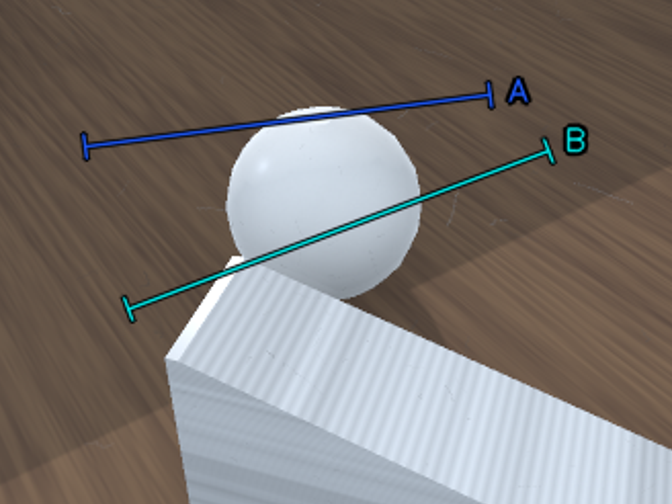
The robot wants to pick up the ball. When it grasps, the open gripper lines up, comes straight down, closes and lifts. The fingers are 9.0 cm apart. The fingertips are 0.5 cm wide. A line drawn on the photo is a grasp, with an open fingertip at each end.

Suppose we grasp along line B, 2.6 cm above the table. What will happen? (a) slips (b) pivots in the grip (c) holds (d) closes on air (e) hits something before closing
a
